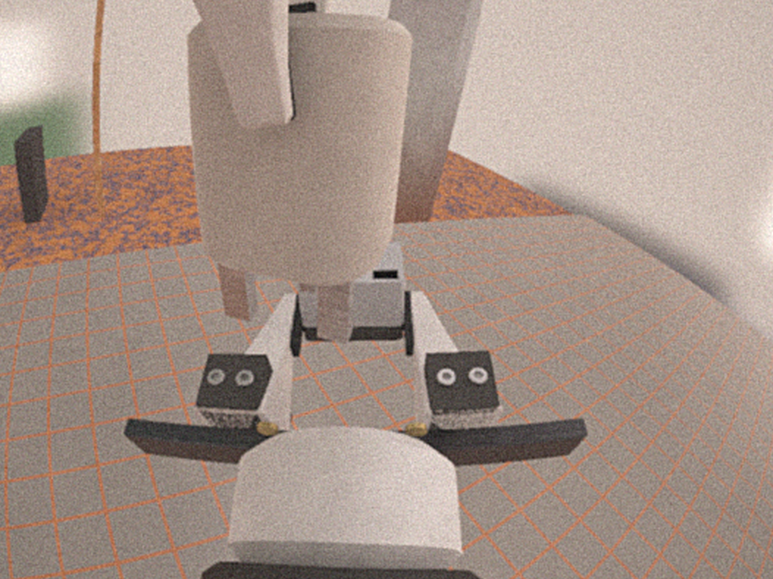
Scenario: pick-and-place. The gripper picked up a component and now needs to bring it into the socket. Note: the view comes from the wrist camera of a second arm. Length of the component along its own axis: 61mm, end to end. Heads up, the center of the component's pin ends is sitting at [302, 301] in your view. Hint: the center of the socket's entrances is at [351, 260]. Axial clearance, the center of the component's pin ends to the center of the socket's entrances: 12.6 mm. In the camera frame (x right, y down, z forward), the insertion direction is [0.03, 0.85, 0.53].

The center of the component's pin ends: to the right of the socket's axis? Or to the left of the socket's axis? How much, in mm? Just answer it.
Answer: left, 14.7 mm
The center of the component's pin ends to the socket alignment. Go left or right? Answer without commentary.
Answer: right
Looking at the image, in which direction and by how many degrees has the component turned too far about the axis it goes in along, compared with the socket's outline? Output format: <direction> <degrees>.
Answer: clockwise 13
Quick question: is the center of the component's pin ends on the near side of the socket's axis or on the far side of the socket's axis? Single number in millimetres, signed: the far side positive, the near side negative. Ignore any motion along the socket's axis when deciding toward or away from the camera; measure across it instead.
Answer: -41.3
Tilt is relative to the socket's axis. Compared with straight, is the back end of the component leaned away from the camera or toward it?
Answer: Toward the camera
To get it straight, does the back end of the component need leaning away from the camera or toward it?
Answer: Away from the camera
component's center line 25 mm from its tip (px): [300, 201]
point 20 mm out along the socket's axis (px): [348, 204]
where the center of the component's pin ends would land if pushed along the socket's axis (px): [308, 343]
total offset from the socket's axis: 43.8 mm
